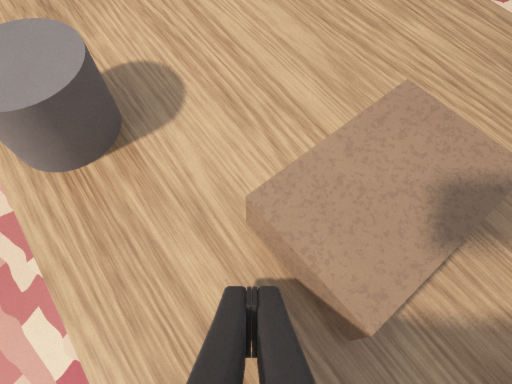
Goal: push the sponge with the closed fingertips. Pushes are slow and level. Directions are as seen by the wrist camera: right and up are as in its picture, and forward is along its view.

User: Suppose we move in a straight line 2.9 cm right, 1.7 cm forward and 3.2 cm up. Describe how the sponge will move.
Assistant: It slides, and turns clockwise by about 10° (seen from above).

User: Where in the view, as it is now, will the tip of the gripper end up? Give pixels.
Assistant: [318, 224]

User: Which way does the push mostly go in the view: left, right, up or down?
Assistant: up
